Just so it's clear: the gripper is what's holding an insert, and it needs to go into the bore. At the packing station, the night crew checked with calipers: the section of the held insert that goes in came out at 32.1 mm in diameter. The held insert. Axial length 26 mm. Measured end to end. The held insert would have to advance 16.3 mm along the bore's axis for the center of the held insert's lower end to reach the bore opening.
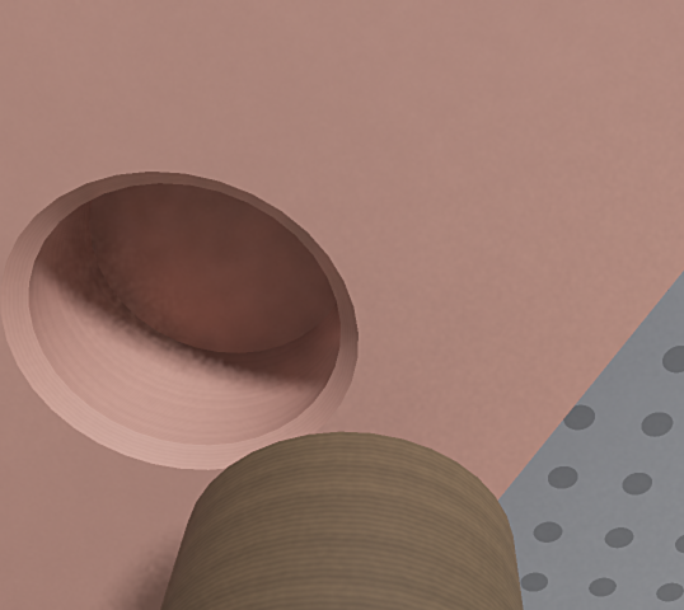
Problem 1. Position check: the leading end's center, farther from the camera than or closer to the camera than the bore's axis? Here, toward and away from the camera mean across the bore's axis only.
farther
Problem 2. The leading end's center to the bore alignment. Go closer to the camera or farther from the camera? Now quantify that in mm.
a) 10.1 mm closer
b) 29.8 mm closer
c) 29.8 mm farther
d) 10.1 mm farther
a
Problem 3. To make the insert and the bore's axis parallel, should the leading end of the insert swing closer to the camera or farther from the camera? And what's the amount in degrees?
0°
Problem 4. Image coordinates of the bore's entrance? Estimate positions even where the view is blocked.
x=182, y=336
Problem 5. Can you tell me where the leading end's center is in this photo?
x=350, y=559
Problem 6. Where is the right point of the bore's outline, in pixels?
x=335, y=370
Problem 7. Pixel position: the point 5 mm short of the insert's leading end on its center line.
x=347, y=601
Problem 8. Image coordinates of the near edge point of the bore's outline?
x=204, y=197
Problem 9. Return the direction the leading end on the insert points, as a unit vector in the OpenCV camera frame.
[-0.01, -0.51, 0.86]
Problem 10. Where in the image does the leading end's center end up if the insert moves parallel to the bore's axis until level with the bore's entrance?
x=360, y=449
